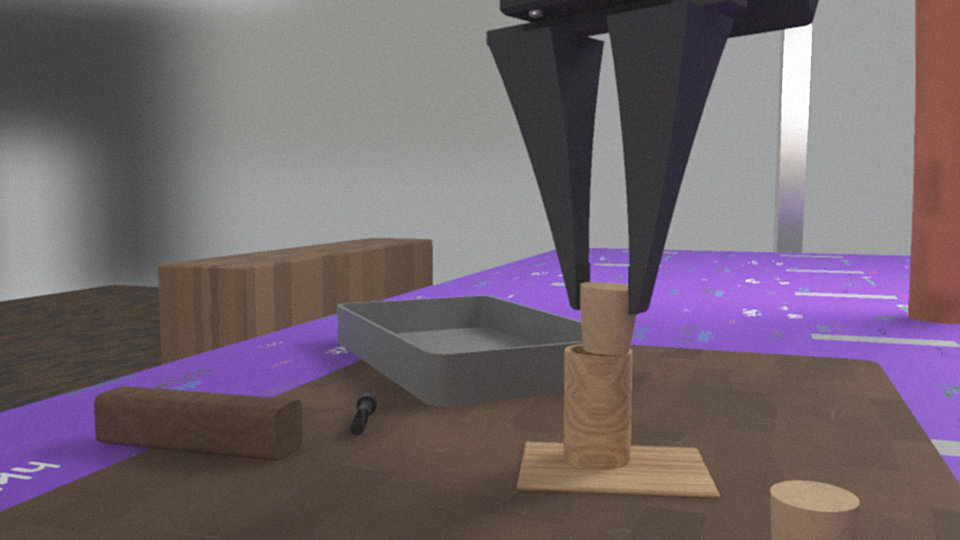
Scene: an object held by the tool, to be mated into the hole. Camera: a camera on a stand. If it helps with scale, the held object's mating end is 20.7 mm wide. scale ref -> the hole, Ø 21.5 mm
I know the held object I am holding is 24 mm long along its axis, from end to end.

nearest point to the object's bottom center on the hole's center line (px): [598, 348]
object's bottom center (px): [606, 349]
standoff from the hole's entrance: 1 mm
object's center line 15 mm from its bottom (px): [608, 310]
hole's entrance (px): [598, 350]
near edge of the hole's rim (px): [598, 355]
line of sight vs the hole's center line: 79 deg
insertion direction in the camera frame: [0.00, 1.00, 0.10]

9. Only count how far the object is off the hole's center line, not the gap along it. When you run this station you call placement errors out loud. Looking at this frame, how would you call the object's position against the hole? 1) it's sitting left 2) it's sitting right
2

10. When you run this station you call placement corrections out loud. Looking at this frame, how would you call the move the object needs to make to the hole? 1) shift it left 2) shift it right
1
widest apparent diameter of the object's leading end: 45 px
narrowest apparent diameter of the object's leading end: 9 px
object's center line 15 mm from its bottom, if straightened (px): [606, 310]

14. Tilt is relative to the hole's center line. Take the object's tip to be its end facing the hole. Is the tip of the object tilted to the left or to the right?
The tip is tilted to the left.

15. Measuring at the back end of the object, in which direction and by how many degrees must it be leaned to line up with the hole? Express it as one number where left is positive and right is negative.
+3°
